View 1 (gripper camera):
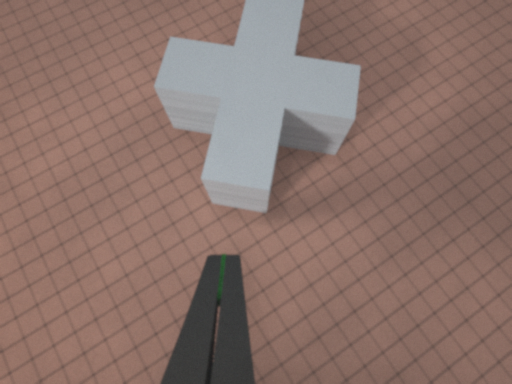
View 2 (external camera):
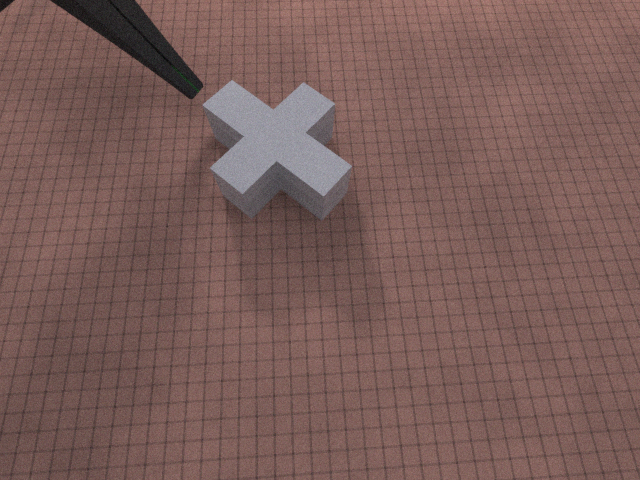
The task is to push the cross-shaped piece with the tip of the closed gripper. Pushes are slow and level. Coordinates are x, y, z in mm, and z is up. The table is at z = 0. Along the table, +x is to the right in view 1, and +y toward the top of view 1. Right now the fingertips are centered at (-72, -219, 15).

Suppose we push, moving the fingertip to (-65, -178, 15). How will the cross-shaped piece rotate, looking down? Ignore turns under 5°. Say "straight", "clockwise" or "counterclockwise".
straight

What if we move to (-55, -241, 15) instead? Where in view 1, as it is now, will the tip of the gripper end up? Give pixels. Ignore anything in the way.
(267, 317)

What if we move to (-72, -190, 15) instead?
(226, 189)
